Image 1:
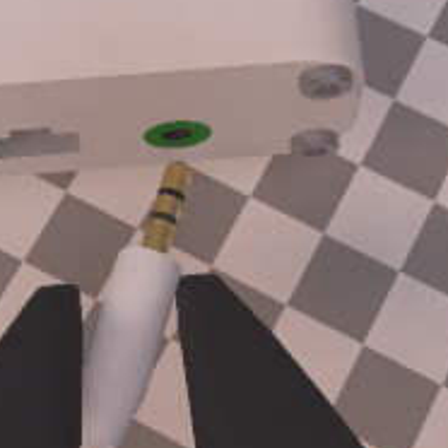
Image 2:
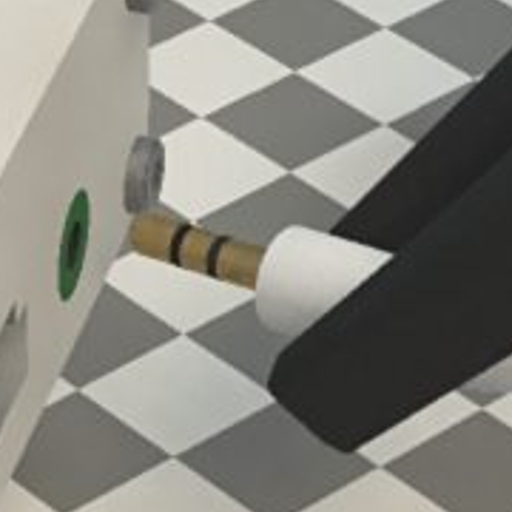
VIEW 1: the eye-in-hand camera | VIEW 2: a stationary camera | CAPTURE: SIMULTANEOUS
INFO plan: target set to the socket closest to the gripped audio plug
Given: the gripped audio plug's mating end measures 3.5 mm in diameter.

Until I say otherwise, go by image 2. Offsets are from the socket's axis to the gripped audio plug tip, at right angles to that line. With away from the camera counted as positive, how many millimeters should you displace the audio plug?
1 mm
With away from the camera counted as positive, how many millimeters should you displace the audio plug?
1 mm
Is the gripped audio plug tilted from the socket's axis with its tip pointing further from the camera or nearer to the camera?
Further
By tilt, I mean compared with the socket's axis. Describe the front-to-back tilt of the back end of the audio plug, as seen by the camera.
Leaning toward the camera
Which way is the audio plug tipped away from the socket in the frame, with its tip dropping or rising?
rising
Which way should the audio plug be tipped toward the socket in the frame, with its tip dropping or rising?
dropping
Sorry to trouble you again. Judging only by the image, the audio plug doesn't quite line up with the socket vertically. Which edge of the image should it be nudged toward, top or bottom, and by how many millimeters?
Bottom, 2 mm
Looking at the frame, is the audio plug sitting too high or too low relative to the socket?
Too high
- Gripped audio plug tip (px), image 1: [180, 166]
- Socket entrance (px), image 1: [177, 134]
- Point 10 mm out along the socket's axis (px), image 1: [183, 205]
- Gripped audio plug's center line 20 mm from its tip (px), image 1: [136, 306]
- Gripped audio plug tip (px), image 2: [138, 231]
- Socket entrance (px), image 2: [73, 245]
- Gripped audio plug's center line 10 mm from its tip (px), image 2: [242, 263]
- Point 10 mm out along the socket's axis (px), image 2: [193, 265]
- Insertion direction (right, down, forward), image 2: [-0.96, -0.13, 0.25]
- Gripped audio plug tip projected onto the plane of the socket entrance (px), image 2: [73, 220]
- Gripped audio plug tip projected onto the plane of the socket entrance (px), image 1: [177, 127]
